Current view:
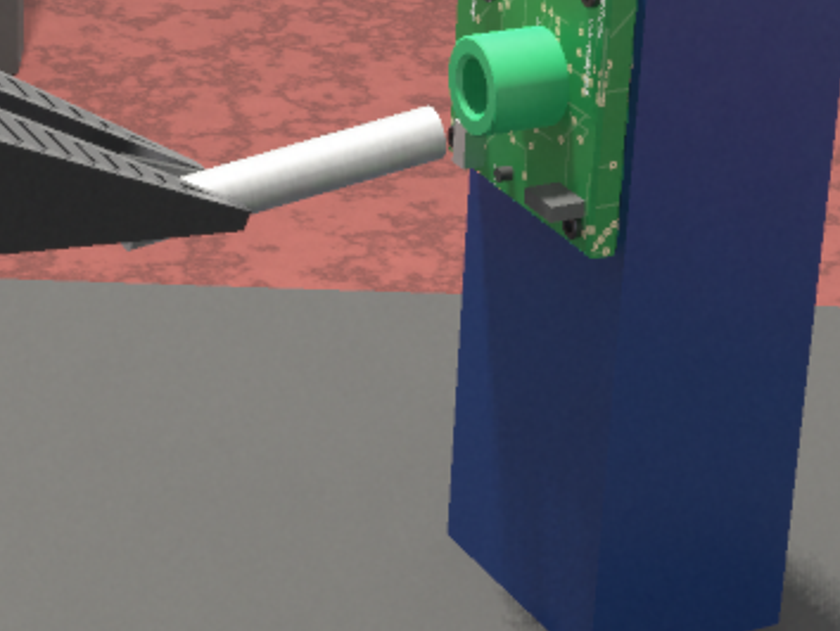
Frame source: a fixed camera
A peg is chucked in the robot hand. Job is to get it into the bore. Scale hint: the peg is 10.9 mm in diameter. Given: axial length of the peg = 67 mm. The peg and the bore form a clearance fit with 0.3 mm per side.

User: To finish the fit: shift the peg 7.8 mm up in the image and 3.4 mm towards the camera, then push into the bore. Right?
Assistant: No. Tilt the peg's rear end 7° up in the image and 6° towards the camera, pivoting on its tip. Then make that move, and slide it straight in.

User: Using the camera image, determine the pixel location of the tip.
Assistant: [434, 132]

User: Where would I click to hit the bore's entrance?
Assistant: [471, 86]

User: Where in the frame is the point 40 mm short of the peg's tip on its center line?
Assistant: [250, 186]

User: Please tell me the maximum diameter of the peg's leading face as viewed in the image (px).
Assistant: 54 px

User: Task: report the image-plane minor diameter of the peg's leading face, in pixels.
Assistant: 19 px

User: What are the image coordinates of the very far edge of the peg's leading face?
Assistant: [424, 133]

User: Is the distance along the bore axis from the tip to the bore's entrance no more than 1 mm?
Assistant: no

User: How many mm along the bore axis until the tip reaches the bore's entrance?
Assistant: 8.0 mm

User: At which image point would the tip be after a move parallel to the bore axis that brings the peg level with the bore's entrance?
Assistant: [469, 126]

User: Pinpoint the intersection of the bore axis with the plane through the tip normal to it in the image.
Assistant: [436, 92]

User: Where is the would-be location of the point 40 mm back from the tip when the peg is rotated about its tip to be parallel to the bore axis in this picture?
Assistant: [252, 160]

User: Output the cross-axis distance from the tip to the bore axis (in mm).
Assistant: 8.5 mm
